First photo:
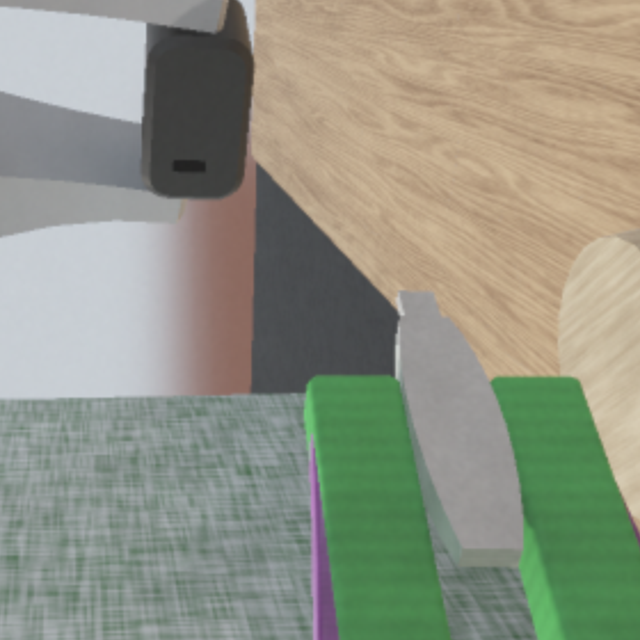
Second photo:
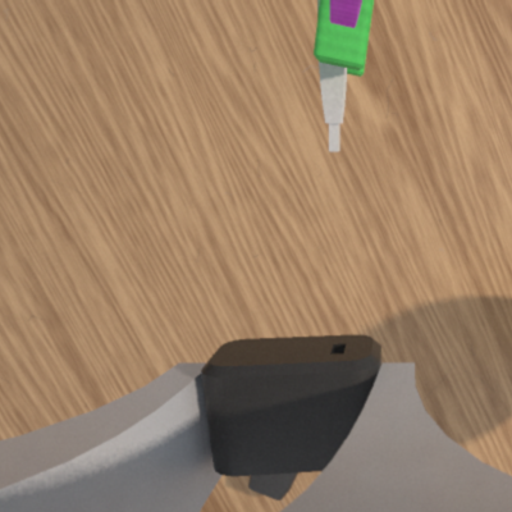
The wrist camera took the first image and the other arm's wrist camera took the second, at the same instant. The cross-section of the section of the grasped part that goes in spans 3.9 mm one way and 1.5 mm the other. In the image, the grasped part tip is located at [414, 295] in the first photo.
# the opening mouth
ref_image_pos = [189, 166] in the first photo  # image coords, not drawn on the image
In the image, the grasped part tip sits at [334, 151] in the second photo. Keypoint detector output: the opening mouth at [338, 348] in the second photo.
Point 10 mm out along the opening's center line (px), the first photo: [191, 209]
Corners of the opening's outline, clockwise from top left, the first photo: [173, 159], [206, 160], [205, 173], [172, 171]
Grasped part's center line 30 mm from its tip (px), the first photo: [484, 536]
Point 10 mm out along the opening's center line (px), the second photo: [333, 281]
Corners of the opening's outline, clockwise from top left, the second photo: [333, 344], [346, 343], [343, 353], [330, 354]
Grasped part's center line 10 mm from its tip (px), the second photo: [333, 88]
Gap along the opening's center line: 26.8 mm
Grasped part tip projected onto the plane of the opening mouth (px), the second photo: [344, 304]
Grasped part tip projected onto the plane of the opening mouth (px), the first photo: [370, 166]
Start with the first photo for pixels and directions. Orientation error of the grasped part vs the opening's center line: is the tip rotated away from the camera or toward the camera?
Toward
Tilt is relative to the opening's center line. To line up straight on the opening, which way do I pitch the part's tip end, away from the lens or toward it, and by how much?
Away from the lens, 2.8°
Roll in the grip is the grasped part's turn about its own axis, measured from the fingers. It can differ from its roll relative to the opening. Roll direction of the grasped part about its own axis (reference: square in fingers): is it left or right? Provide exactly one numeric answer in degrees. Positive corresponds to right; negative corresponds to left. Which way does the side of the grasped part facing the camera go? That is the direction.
1.8
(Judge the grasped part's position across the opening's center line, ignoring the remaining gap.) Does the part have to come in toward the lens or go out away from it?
in
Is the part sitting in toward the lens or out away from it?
out
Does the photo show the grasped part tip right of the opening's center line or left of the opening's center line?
Right
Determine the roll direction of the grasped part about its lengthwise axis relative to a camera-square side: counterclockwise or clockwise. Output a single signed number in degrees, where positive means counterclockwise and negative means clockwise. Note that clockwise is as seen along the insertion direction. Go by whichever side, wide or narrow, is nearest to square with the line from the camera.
-20.2
